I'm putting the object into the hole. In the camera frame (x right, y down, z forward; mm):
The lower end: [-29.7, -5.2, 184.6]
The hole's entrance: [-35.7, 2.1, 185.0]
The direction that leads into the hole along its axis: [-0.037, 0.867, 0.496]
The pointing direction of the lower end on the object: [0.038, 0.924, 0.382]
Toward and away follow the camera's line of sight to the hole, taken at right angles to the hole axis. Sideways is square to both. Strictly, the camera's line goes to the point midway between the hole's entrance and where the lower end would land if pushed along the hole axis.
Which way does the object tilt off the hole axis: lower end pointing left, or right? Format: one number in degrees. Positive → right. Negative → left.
3
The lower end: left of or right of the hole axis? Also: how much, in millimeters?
6 mm right
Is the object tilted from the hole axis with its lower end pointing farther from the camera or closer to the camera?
Closer
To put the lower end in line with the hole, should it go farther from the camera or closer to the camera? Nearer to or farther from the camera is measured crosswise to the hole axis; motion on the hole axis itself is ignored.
Closer
